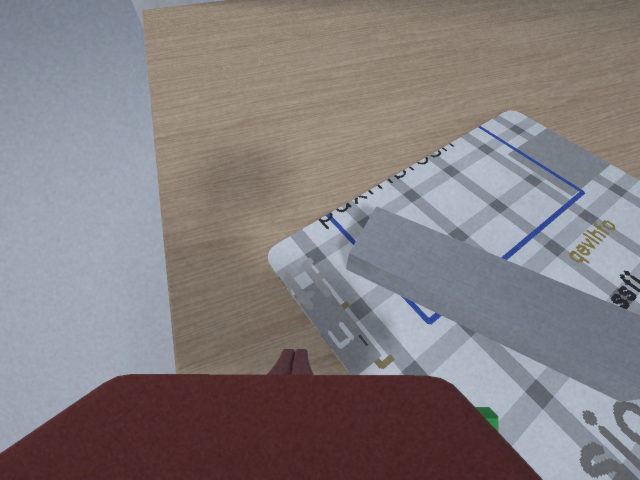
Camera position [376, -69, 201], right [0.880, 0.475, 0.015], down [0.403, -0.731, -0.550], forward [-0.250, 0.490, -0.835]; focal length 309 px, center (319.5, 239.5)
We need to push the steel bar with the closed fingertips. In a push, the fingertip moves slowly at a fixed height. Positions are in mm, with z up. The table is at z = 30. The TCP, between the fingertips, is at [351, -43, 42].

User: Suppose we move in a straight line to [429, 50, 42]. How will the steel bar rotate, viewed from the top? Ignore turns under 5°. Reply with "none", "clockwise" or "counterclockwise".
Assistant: clockwise

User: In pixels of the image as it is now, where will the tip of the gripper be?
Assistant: [494, 277]

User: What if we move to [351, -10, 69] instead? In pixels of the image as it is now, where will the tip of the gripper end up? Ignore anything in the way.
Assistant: [328, 280]
